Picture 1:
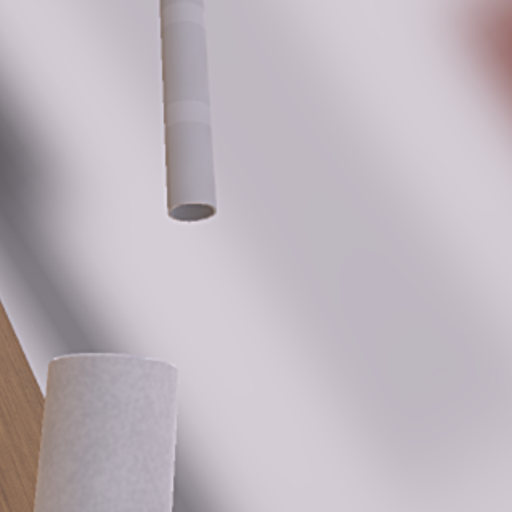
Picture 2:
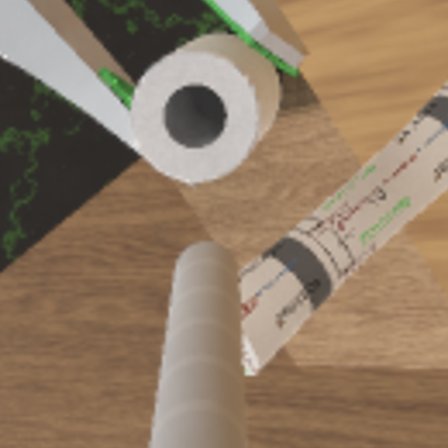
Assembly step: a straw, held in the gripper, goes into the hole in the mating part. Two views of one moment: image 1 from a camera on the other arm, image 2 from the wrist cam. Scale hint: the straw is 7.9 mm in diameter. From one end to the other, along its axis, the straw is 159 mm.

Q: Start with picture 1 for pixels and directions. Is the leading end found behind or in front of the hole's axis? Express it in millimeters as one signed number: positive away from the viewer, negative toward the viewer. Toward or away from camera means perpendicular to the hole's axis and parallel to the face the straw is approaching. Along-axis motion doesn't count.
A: 13.5

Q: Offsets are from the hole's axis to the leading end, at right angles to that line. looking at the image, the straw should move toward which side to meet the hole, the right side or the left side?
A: the left side

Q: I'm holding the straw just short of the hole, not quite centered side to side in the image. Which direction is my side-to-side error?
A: Rightward.

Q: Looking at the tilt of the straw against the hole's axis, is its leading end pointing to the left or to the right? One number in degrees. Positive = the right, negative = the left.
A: 5

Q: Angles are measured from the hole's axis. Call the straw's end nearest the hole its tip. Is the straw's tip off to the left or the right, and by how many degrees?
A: The right, 5°

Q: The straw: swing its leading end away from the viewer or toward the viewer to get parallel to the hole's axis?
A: Away

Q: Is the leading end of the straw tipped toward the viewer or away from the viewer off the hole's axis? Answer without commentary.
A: Toward
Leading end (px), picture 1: [192, 212]
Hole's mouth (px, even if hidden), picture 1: [114, 365]
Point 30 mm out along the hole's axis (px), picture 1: [129, 163]
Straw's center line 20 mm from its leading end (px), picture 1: [186, 103]
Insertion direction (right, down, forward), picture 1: [-0.04, 0.93, -0.37]
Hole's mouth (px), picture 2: [194, 116]
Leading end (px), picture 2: [207, 273]
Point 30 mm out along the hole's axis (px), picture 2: [164, 143]
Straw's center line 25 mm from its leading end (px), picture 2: [205, 308]
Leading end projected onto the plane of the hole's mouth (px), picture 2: [231, 236]
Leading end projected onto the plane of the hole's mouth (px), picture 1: [183, 385]

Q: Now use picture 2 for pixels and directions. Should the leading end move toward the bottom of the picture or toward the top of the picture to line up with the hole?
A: Up
